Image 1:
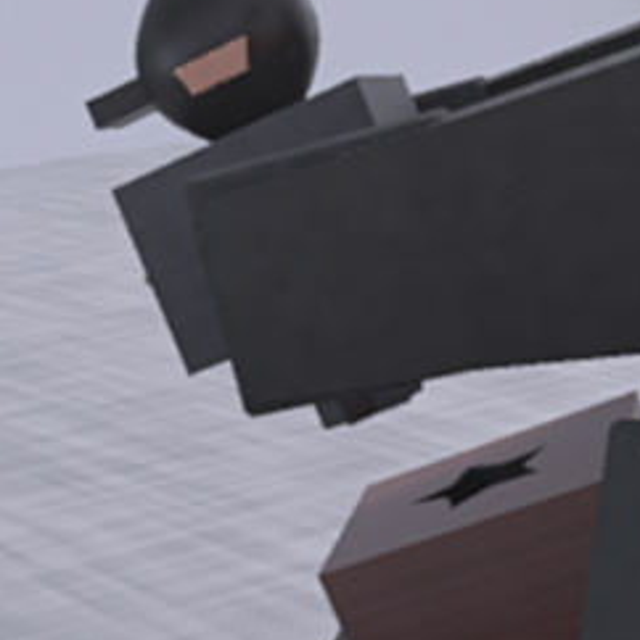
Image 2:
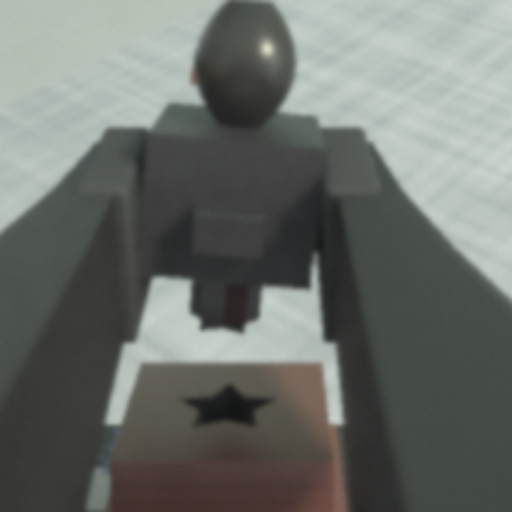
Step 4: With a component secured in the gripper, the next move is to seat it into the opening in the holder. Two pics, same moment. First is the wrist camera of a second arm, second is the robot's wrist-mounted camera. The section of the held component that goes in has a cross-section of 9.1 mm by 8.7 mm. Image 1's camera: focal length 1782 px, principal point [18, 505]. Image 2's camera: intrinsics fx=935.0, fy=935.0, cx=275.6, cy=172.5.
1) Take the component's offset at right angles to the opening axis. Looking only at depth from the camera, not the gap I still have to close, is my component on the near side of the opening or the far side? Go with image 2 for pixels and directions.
It's on the far side.
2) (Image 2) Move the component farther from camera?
No
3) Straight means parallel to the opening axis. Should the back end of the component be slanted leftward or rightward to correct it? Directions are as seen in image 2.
It should be slanted leftward.
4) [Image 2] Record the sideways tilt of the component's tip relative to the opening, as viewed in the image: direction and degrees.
Left, 5°
